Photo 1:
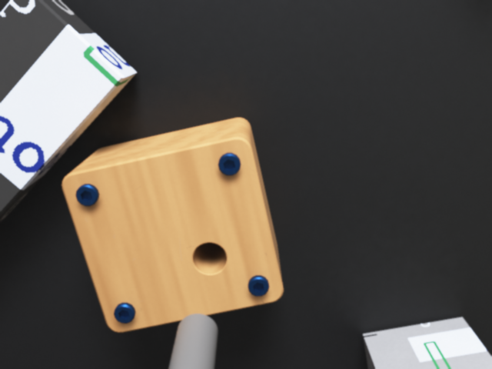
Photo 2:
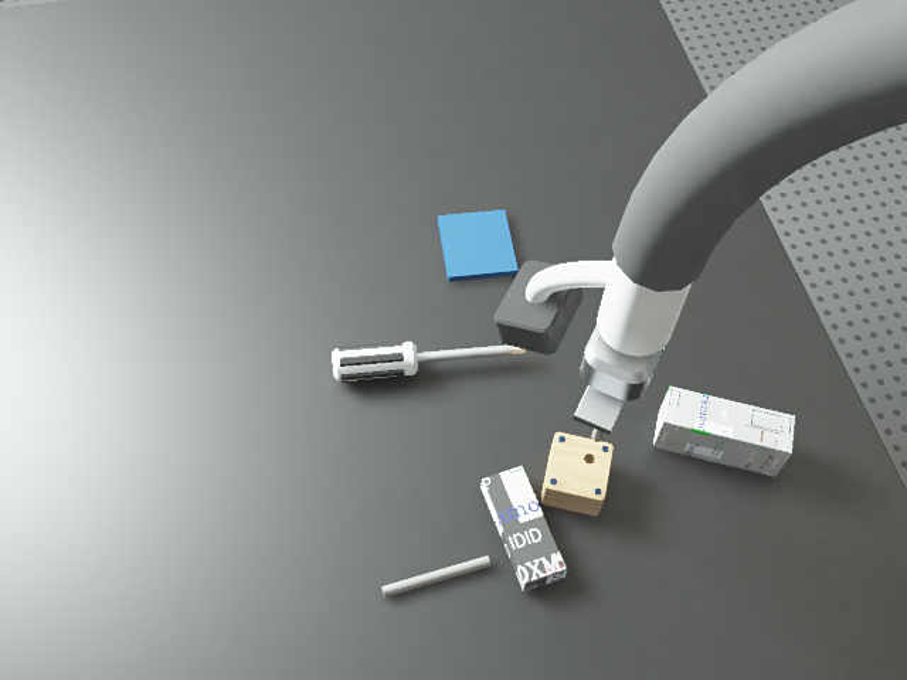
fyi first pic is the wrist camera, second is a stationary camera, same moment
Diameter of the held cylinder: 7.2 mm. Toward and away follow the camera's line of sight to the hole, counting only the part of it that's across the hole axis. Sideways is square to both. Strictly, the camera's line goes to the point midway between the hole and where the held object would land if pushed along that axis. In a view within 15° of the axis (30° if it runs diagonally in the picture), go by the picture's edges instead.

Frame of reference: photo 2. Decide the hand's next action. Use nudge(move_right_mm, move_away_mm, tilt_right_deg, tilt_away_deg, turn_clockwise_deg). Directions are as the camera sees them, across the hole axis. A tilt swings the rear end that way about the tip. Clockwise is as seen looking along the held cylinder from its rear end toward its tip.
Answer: nudge(0.0, 0.0, 0, 0, 0)
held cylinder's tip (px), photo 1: (197, 331)
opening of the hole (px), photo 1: (209, 258)
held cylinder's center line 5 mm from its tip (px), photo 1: (195, 347)
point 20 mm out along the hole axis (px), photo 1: (203, 299)
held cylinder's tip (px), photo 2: (597, 437)
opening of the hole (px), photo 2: (590, 458)
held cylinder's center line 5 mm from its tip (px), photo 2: (598, 433)
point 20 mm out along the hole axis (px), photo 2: (594, 445)
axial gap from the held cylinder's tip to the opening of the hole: 32 mm
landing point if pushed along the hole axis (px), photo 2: (590, 458)
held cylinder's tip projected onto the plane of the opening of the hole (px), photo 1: (209, 258)
